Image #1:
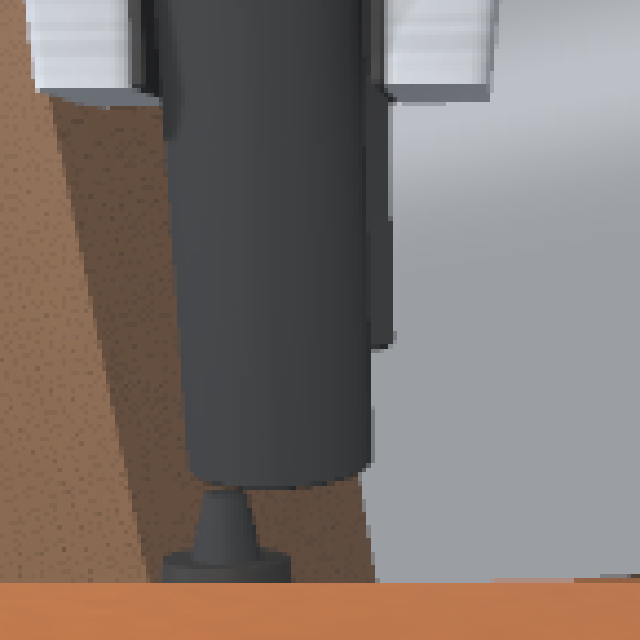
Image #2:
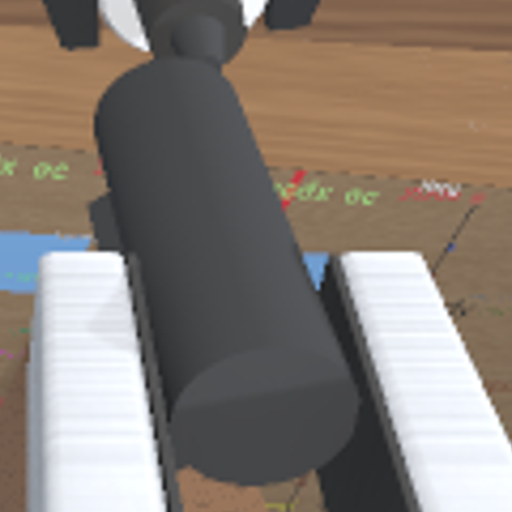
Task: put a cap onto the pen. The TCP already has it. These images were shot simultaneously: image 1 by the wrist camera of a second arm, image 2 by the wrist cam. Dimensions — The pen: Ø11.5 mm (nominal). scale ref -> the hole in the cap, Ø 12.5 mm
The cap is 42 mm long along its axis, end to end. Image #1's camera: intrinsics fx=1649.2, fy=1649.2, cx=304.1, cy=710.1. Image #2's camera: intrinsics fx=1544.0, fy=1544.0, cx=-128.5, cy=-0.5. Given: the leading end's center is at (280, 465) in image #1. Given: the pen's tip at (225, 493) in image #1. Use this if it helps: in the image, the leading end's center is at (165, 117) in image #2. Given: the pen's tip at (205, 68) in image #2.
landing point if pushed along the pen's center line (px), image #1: (280, 484)
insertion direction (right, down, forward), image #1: [0.00, 0.96, 0.28]
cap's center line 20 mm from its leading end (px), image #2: (206, 240)
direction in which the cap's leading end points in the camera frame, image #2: [-0.02, -0.50, 0.86]
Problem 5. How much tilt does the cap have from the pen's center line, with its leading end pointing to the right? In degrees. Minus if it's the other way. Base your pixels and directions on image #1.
2.4
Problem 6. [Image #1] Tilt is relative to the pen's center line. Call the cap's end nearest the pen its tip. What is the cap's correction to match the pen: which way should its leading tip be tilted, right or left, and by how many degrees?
Left, 2.4 degrees
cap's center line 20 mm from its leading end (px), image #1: (268, 212)
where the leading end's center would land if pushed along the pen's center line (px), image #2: (163, 107)
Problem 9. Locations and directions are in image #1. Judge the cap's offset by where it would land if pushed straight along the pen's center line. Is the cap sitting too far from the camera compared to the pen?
Yes
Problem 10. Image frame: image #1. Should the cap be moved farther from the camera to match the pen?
No
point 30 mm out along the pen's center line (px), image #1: (218, 91)
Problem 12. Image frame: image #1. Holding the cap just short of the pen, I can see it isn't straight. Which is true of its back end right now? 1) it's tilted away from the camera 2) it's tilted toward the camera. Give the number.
2
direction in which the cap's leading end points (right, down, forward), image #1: [0.04, 0.92, 0.40]
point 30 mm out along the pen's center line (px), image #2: (264, 292)
